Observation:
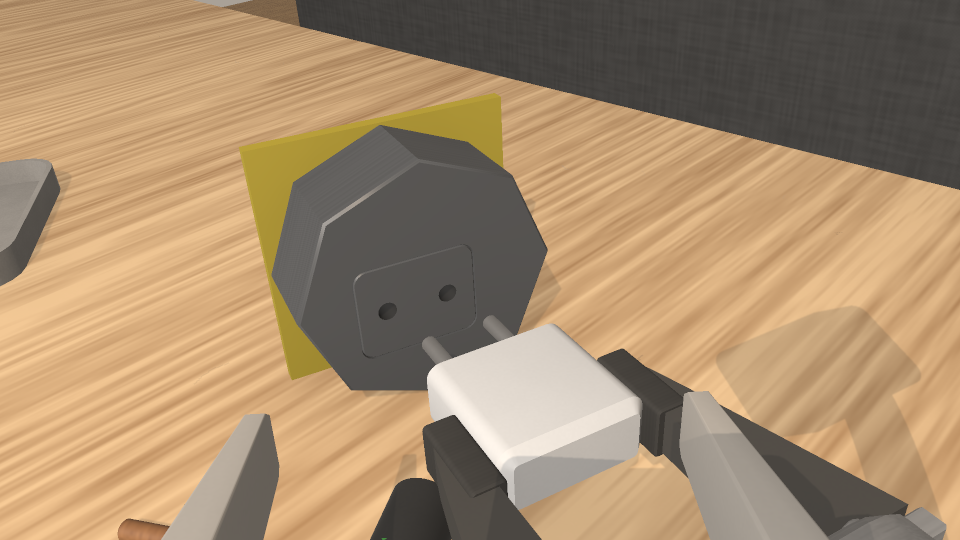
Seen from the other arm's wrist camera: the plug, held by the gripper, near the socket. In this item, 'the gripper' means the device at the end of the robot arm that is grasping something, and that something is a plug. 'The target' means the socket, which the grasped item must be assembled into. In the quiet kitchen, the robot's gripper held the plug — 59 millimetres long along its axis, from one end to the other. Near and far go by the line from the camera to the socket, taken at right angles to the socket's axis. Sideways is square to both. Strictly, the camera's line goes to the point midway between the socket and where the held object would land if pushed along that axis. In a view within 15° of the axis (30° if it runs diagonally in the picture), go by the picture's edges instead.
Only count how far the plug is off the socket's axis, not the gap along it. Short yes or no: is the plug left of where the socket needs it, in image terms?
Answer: No

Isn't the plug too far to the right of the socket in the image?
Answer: Yes

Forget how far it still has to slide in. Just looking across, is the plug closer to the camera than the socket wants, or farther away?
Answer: farther away

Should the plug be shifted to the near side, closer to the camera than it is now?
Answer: Yes

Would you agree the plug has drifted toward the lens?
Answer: No

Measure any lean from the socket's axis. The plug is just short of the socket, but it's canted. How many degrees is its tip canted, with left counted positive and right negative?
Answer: +2°

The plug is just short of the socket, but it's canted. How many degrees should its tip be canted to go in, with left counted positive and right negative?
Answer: -2°

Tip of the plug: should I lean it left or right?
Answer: Right.
